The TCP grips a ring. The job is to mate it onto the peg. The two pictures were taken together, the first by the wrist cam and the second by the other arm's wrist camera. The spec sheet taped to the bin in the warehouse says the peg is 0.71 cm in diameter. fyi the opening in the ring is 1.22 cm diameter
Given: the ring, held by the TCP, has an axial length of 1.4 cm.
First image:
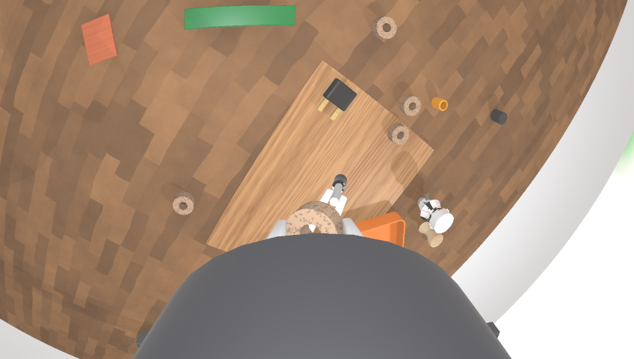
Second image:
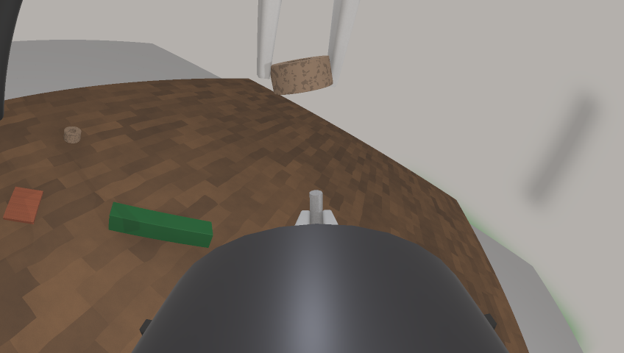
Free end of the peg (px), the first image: [334, 201]
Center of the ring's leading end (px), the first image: [318, 225]
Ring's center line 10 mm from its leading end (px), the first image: [313, 231]
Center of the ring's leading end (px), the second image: [303, 87]
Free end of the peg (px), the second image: [315, 192]
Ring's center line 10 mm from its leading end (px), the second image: [300, 68]
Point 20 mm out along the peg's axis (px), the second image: [315, 157]
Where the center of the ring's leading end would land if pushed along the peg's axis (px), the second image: [306, 191]
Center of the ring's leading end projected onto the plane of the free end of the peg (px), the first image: [328, 197]
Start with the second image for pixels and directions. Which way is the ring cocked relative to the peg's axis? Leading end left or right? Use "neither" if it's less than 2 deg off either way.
Right
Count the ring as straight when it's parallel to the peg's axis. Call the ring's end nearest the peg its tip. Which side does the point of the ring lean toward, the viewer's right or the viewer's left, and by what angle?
The viewer's right, 8°
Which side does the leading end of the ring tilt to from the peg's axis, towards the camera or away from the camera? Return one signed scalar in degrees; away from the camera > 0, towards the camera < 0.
+5
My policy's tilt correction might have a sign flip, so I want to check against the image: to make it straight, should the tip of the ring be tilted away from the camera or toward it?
The tip should be tilted toward the camera.
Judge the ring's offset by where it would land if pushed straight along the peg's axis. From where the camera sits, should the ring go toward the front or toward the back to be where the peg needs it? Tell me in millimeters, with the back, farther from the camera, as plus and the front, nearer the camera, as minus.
-1.4 mm
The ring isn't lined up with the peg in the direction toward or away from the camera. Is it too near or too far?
Too far
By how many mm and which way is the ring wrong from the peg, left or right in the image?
5.1 mm left
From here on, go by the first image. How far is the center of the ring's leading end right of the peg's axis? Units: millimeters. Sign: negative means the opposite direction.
-4.9
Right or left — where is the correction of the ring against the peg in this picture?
Right
